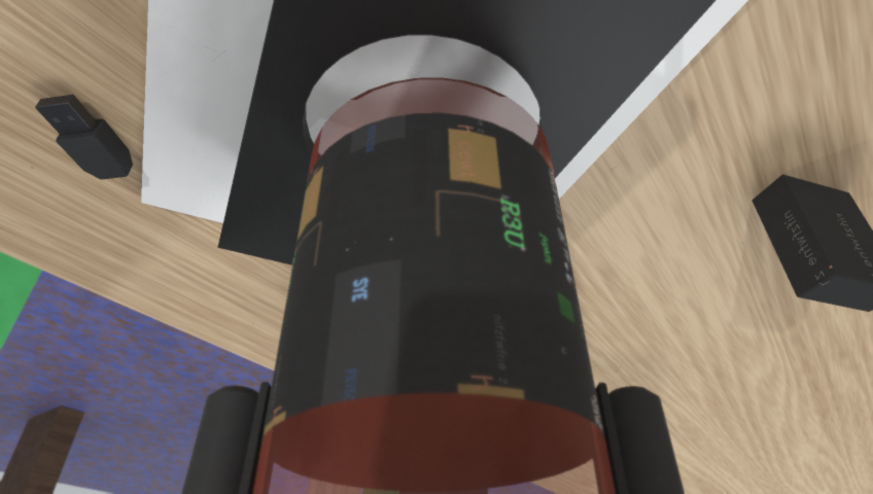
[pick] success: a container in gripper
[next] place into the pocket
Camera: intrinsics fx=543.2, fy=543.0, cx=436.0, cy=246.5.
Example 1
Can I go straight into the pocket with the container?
No. Move the container 2 mm to the left. Then guide it straight in.
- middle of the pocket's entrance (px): (423, 142)
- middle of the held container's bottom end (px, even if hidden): (431, 170)
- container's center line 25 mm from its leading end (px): (431, 250)
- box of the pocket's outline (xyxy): [303, 35, 542, 218]
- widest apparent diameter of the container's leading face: 219 px
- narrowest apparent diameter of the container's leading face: 156 px
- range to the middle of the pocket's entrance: 14.7 cm
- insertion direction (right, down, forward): [0.00, -0.80, 0.60]
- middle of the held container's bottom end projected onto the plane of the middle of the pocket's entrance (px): (431, 143)
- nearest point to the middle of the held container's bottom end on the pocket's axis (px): (422, 170)
